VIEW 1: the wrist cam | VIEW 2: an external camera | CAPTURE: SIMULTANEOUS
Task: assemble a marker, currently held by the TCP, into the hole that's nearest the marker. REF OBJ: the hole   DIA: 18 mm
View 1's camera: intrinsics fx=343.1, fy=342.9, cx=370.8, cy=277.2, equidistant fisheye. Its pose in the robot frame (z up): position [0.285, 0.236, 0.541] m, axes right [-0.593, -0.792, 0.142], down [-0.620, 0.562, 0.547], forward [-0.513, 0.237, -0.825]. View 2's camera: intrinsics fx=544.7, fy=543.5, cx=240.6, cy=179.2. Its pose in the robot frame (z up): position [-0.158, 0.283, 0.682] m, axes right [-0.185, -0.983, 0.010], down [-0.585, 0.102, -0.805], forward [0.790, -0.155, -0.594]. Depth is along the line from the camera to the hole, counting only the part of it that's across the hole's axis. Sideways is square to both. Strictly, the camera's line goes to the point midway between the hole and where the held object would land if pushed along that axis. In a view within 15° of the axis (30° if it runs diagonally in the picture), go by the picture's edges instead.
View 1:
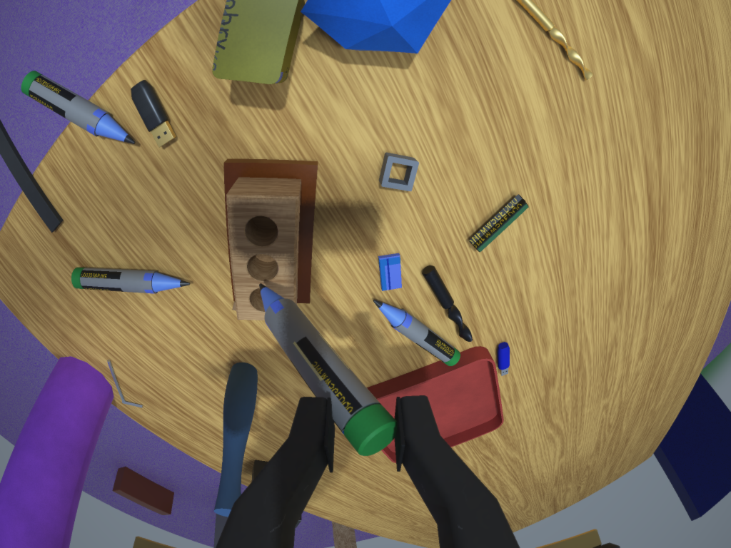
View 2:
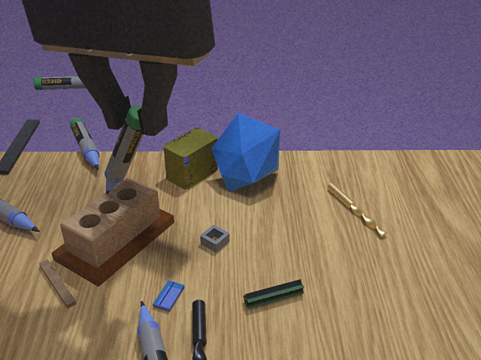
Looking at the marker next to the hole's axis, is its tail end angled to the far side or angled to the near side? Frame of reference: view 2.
near side
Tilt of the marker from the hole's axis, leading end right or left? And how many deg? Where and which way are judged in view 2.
18° left
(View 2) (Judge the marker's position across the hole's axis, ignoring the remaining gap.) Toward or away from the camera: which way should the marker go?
Away from the camera
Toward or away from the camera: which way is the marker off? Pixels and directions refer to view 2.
Toward the camera
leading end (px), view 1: (260, 284)
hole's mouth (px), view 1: (262, 268)
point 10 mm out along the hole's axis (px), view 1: (260, 278)
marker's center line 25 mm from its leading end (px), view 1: (278, 310)
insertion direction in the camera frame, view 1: [-0.14, -0.55, 0.82]
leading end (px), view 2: (106, 193)
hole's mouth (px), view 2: (108, 206)
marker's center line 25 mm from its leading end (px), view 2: (113, 176)
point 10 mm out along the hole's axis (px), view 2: (107, 197)
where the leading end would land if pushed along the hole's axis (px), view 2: (109, 207)
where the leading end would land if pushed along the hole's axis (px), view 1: (264, 269)
